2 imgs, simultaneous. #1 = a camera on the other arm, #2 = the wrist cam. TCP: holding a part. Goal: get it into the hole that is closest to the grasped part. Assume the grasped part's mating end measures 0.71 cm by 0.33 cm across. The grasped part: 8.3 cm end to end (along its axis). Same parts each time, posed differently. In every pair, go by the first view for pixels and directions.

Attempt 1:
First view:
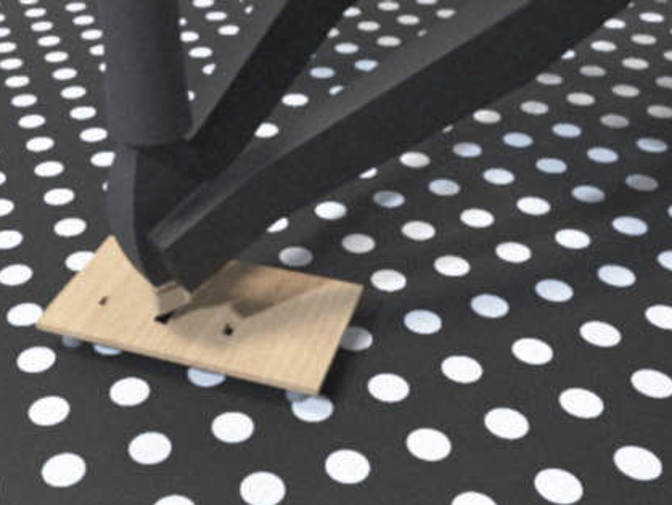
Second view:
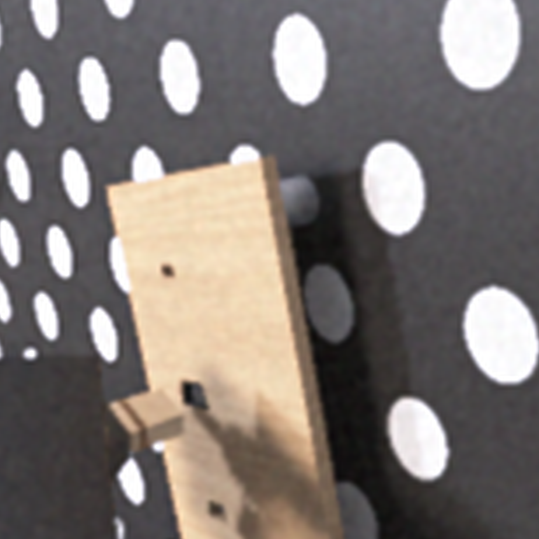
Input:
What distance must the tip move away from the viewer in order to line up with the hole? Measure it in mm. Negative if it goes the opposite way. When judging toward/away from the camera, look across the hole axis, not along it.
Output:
1.4
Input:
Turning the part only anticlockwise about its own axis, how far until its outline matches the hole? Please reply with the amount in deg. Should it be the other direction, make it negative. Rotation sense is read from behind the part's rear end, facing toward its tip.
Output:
32
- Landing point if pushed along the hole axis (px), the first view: [169, 317]

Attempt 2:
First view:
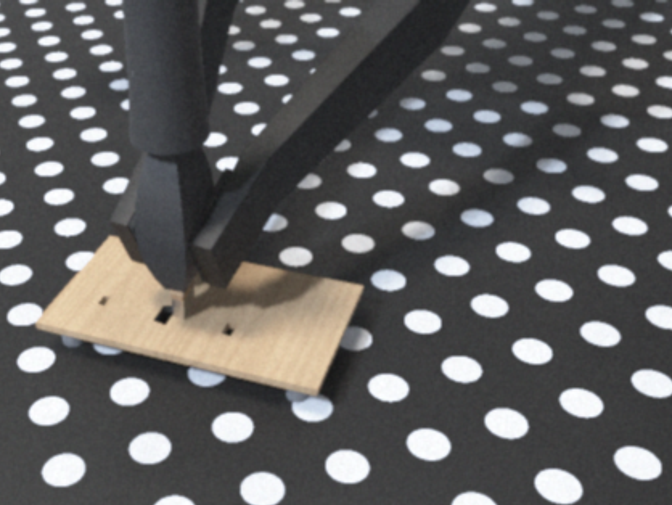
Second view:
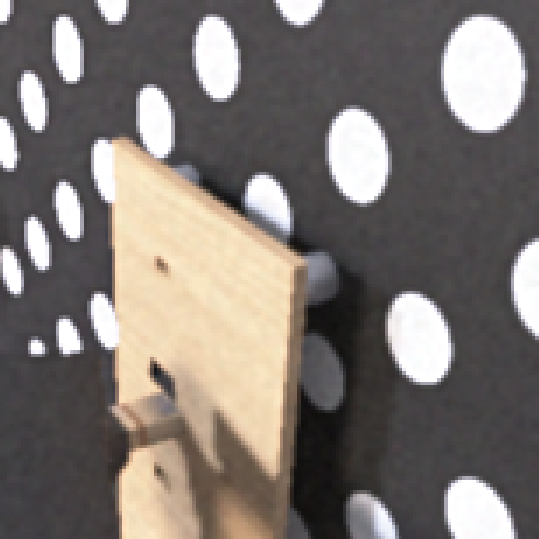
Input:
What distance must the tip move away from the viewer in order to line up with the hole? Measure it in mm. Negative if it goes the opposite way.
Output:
-0.7
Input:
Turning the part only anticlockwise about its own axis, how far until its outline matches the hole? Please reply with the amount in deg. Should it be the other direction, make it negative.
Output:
-2
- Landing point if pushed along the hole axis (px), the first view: [183, 310]
